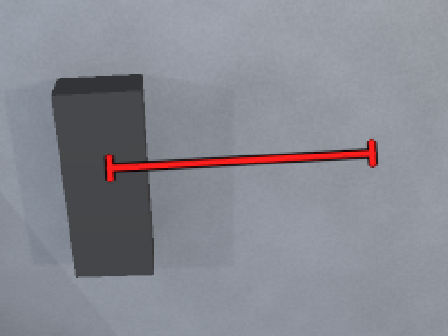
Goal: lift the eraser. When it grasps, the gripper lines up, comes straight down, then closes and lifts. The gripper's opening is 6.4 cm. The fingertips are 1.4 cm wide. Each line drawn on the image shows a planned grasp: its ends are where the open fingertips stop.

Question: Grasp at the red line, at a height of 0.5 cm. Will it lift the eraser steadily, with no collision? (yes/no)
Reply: no
